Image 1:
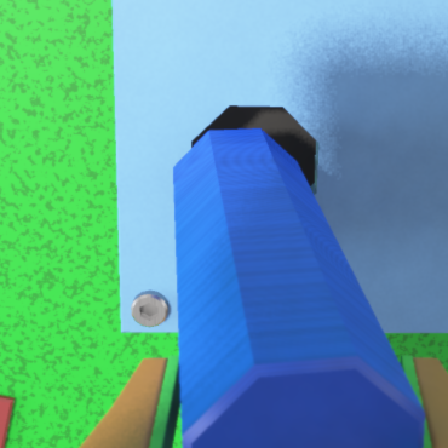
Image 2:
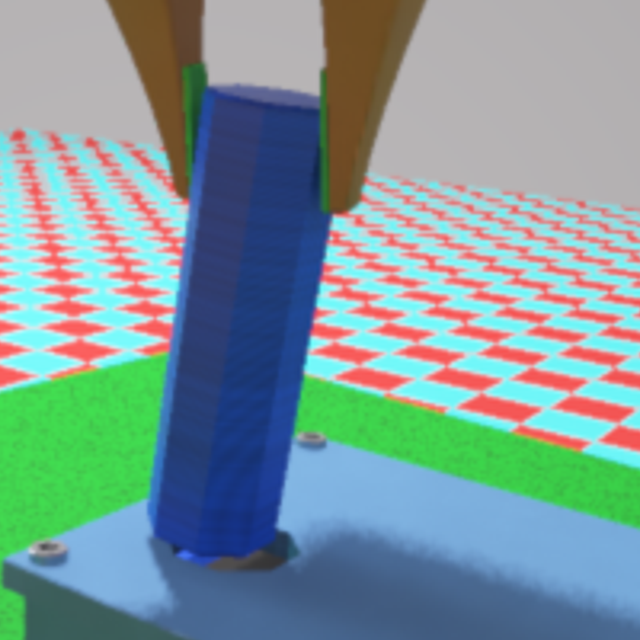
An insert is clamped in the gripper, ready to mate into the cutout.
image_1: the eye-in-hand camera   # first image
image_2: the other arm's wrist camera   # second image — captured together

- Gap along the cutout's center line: 2.5 mm
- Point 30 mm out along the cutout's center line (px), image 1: (256, 234)
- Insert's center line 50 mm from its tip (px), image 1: (272, 332)
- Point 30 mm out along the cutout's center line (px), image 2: (245, 379)
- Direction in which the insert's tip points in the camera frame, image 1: [-0.15, -0.27, 0.95]
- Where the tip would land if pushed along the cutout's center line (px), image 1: (235, 182)

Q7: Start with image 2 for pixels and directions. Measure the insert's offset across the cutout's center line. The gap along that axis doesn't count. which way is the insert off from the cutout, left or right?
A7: left
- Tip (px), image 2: (209, 529)
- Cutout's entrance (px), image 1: (254, 167)
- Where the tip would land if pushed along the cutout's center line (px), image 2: (208, 542)
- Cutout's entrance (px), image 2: (233, 543)

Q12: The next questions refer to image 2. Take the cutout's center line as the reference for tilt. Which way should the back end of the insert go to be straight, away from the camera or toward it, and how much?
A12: Away from the camera, 3 degrees.
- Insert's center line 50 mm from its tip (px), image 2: (253, 251)

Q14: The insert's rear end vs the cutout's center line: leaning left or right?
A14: Right

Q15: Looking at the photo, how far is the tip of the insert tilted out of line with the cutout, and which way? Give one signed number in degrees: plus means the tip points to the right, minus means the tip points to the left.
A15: -5°
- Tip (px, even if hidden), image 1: (235, 187)

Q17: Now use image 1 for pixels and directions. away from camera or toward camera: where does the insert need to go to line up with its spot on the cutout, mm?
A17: toward camera, 2.8 mm

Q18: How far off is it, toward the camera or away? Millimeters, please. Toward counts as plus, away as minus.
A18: -2.8 mm
